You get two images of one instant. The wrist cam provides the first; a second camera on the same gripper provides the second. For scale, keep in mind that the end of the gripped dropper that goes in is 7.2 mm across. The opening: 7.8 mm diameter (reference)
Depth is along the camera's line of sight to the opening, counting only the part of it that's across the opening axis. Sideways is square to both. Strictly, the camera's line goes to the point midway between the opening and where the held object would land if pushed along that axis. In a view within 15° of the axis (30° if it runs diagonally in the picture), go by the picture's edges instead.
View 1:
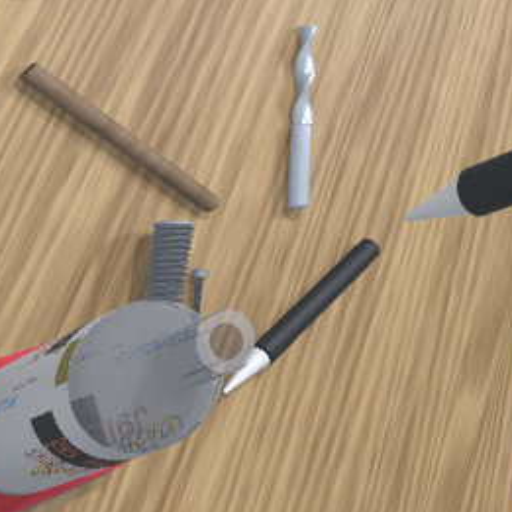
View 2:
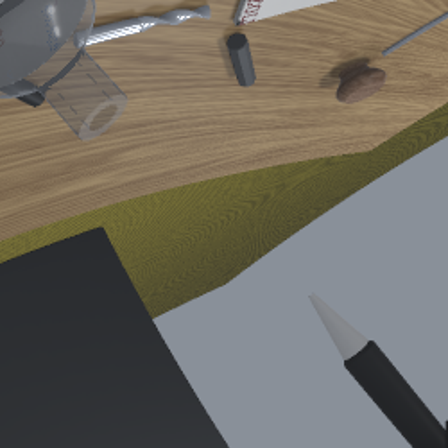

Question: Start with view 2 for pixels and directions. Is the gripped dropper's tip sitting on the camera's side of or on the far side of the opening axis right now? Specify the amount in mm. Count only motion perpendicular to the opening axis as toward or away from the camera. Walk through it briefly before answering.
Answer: View 2: tip at (311, 294), opening at (103, 117)
View 1: tip at (407, 217), opening at (226, 341)
Let g be the gap along the axis, d the offset away from view 2's camera, and s the offset to the right in view 2
s ≈ 7.4 mm
In view 2 it looks 58.5 mm out along the axis: 0.91 g + 0.41 d - 0.01 s = 58.5
In view 1 it looks 34.4 mm out along the axis: 0.54 g + 0.82 d - 0.21 s = 34.4
Solving: g = 63.4 mm, d = 2.1 mm
=> Far side, 2.1 mm

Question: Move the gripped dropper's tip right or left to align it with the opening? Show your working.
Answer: Tip at (311, 294), opening at (103, 117)
Gap along the axis ≈ 63.2 mm
Pushed straight in, it lands at (131, 97)
Its miss has a component of 34.2 px right
Scale that way ≈ 4.59 px/mm
Offset = 34.2 / 4.59 = 7.5 mm
=> Left

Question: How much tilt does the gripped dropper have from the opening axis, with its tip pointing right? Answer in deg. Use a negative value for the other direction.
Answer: 3
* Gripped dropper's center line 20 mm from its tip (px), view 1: (487, 187)
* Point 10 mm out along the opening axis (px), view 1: (253, 329)
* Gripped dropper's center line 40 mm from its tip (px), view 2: (418, 426)
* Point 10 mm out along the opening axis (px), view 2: (129, 146)
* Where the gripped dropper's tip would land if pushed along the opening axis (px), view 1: (215, 306)
